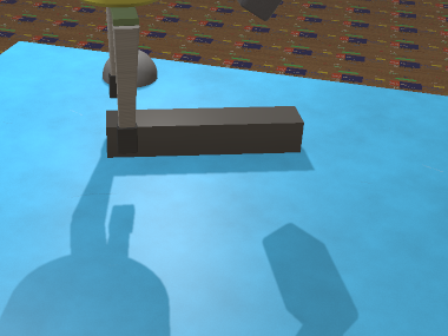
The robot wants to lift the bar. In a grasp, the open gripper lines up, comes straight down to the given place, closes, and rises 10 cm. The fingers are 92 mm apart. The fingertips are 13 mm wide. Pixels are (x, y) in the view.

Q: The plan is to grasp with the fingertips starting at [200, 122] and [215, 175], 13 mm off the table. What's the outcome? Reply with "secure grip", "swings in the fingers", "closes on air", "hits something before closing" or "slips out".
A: secure grip
